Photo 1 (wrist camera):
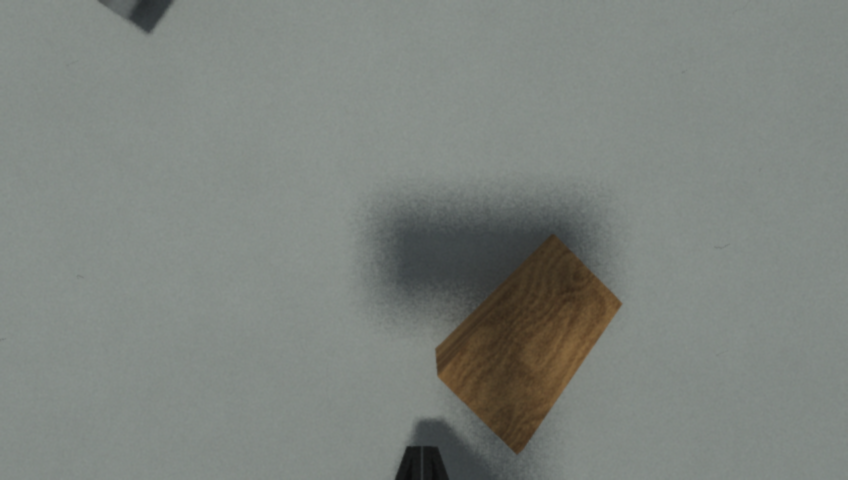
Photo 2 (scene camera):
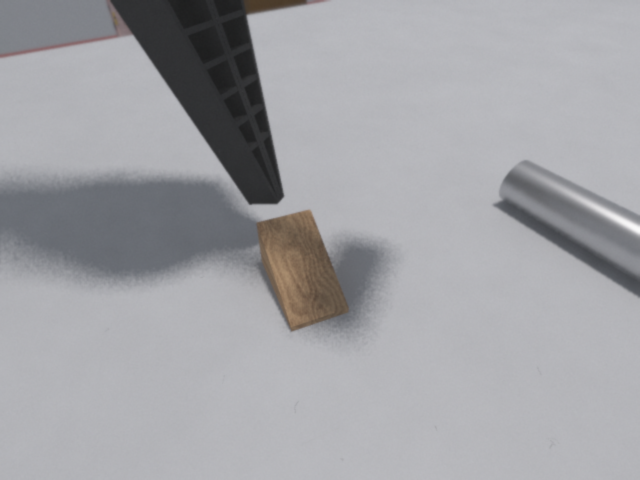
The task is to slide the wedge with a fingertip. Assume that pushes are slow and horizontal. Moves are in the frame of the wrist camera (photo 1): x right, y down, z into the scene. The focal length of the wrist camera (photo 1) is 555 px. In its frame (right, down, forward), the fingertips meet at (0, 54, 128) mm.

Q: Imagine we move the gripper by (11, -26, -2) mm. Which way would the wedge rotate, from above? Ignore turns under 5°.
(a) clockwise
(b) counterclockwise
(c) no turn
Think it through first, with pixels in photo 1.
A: The push goes from (421, 476) to (470, 365).
In photo 1, it goes mostly up.
The center of mass is at (516, 348). Projected to the push's height, it's at (525, 361).
The push's line passes left of the center of mass.
Pushing up, left of the center of mass, turns it clockwise.
Answer: a
